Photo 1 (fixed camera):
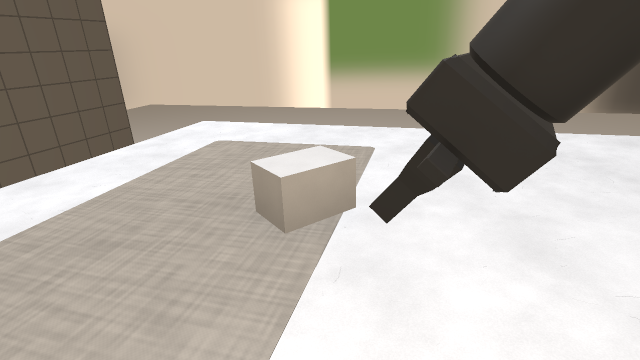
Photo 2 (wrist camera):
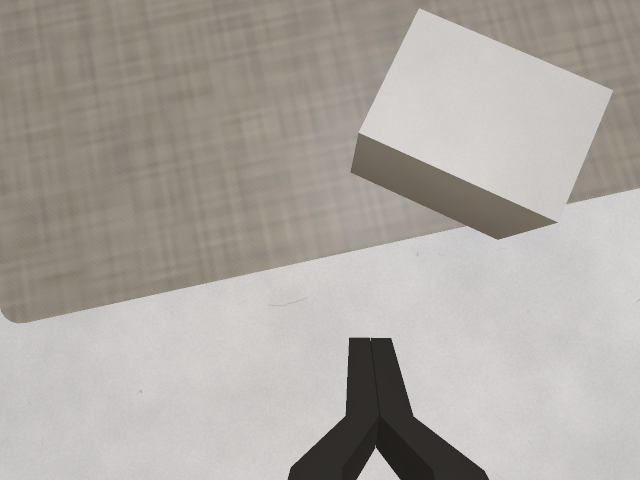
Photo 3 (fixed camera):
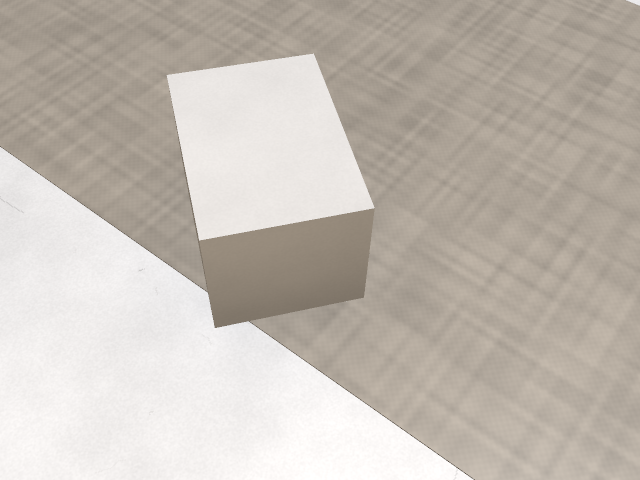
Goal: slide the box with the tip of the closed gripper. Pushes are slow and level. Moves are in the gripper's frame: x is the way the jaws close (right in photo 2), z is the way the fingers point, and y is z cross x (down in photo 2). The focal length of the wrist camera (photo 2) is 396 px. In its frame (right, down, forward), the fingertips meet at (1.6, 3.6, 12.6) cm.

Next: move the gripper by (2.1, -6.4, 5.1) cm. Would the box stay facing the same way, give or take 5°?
No.
